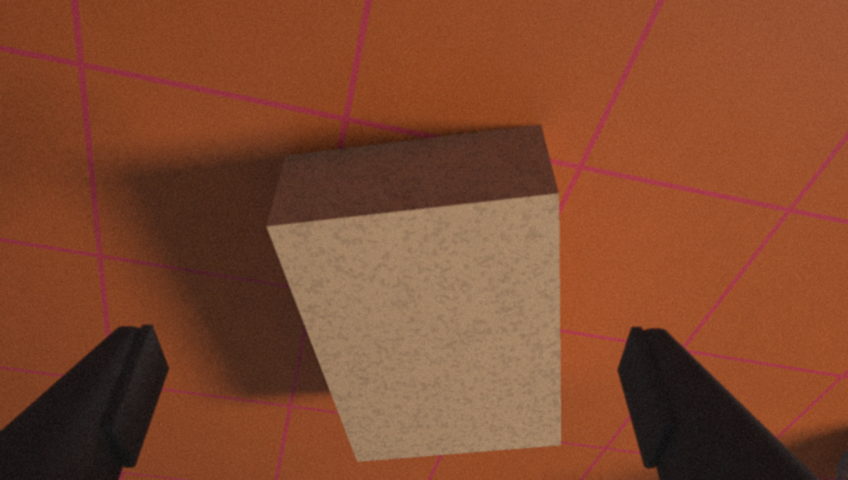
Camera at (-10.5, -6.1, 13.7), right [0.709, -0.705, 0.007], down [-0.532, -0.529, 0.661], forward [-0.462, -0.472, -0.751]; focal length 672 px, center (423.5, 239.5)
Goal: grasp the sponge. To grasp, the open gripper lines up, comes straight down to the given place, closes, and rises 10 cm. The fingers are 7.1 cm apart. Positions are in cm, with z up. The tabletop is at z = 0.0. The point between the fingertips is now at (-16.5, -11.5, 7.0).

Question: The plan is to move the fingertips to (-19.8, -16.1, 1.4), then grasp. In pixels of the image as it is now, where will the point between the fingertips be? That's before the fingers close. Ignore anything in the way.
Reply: (439, 317)

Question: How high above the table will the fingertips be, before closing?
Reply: 1.4 cm

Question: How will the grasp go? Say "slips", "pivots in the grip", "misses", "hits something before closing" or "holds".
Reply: holds
